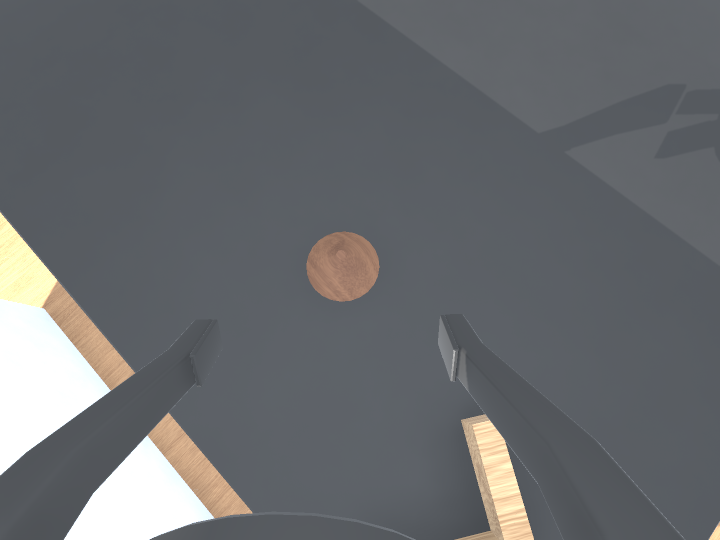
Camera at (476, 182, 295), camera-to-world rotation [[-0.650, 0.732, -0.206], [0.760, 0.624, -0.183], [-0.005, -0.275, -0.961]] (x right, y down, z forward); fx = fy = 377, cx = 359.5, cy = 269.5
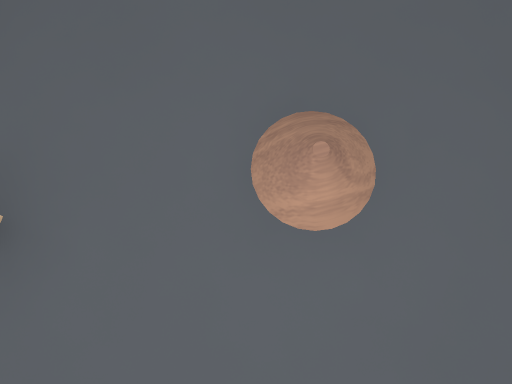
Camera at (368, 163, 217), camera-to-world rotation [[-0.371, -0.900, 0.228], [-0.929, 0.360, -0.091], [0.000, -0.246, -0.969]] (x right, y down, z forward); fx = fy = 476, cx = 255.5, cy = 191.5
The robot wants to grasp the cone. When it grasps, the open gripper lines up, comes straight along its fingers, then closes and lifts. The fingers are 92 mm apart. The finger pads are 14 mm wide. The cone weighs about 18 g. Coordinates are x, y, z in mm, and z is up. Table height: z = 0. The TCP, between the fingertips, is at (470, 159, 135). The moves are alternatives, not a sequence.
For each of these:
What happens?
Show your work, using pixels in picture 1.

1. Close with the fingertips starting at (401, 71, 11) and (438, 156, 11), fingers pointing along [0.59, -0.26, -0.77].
Open fingertips: (318, 214) and (368, 314)
Their height above the table: 11 mm
Way in: clear.
The fingers overlap it by 15 mm from their tips.
They meet a corner or a slope.
That's too steep for friction to hold.
Answer: It slips out of the fingers as they lift.

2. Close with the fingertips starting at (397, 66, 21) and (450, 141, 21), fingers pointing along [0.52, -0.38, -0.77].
Open fingertips: (316, 201) and (341, 312)
Their height above the table: 21 mm
Way in: clear.
The fingers overlap it by 14 mm from their tips.
They meet a corner or a slope.
That's too steep for friction to hold.
Answer: It slips out of the fingers as they lift.
